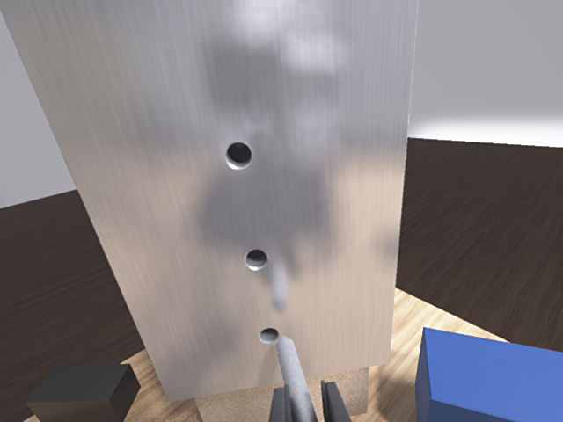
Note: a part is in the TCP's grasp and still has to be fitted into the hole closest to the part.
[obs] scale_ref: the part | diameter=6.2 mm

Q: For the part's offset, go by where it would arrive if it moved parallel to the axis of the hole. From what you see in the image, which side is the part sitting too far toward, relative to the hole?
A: The right
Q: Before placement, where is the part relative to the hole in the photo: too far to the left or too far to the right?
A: It's too far to the right.
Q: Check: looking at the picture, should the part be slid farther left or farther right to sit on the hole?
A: Farther left
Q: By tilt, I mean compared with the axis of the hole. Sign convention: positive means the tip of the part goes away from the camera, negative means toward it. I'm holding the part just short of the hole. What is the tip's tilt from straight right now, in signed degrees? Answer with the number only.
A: 3
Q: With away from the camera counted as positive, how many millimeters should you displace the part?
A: 5.2 mm
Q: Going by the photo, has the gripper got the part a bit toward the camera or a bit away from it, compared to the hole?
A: A bit toward the camera, 5.2 mm.
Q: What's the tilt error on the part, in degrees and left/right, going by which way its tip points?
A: 6° left
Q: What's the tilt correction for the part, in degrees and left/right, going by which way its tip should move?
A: 6° right
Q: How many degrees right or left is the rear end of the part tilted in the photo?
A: 6° right.
